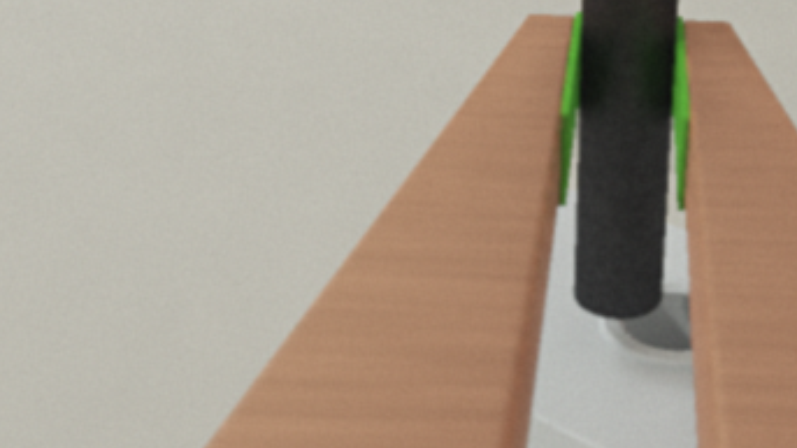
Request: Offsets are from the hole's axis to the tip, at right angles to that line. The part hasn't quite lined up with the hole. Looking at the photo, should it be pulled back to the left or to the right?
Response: It should be pulled back to the right.
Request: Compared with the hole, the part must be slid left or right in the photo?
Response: Right
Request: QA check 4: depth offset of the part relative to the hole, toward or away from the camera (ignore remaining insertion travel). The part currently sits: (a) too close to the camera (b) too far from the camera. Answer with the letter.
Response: a
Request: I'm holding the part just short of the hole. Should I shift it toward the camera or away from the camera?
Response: I should shift it away from the camera.
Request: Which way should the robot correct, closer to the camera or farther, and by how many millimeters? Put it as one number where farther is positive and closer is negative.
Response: +5.1 mm
